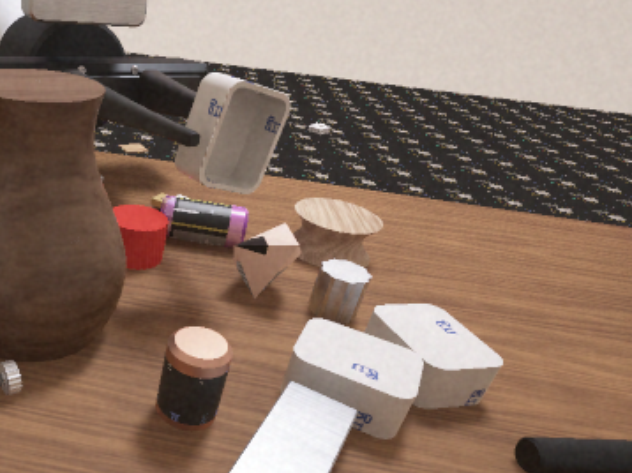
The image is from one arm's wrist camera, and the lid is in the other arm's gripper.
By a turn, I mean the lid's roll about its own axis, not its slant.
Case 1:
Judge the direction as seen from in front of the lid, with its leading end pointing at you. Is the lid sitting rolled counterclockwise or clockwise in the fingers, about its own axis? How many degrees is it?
Clockwise, 14°

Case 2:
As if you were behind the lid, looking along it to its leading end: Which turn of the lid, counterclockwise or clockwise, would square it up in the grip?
Clockwise
